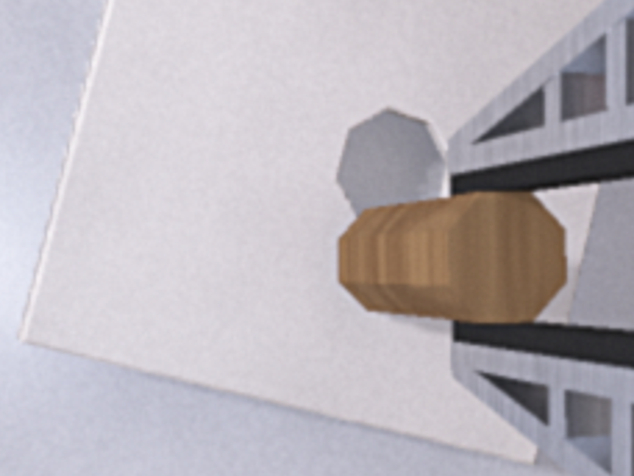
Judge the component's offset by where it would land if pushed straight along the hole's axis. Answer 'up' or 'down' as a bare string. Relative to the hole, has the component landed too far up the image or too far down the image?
down

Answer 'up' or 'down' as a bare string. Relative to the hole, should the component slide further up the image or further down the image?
up

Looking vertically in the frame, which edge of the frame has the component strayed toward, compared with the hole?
The bottom edge

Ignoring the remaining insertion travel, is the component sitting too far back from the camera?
No.

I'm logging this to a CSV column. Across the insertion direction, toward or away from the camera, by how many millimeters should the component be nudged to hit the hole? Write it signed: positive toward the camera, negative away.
-3.2

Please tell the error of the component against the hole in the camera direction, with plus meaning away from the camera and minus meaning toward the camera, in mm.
-3.2 mm
